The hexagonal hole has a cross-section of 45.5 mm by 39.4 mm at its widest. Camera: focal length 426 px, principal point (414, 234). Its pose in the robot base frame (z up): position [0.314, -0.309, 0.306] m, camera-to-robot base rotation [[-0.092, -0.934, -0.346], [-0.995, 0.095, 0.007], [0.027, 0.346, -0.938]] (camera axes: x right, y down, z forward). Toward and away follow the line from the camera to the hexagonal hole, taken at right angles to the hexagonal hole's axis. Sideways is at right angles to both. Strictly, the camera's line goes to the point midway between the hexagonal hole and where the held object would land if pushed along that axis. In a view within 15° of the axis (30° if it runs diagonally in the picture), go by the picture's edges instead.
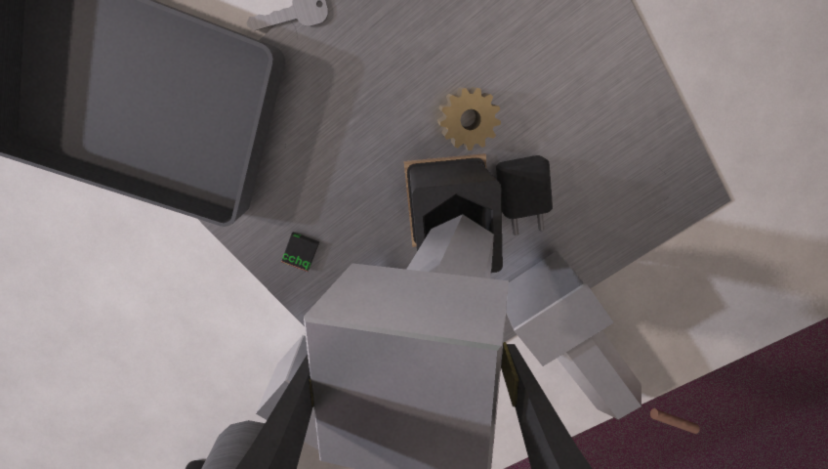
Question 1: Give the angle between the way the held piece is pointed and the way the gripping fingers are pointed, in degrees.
14°

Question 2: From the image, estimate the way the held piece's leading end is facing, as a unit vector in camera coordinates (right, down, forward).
[0.25, -0.36, 0.90]

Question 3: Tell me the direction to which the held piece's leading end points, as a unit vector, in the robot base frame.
[0.00, -0.28, -0.96]

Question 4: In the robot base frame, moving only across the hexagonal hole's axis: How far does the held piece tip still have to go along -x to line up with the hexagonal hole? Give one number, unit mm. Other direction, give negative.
-5.5

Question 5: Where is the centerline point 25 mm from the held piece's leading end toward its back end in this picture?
(454, 265)

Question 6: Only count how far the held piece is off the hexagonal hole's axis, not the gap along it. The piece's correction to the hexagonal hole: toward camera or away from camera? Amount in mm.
Toward camera, 5.3 mm.

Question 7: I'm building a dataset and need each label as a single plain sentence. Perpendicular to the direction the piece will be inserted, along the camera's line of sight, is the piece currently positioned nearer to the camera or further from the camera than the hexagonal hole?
It is positioned further from the camera.

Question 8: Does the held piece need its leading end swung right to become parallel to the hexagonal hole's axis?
No

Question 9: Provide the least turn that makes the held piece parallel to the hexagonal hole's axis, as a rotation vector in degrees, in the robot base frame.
[16, 0, 0]

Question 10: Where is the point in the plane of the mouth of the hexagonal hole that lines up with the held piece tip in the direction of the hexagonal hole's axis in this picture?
(459, 240)

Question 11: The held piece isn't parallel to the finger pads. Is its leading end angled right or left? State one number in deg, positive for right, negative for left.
14

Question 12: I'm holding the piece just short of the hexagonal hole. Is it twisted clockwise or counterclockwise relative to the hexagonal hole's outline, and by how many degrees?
Clockwise, 5 degrees.

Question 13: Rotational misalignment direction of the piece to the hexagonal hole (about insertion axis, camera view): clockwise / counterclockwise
clockwise

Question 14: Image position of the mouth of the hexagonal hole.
(458, 232)

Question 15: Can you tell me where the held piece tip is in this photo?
(461, 247)
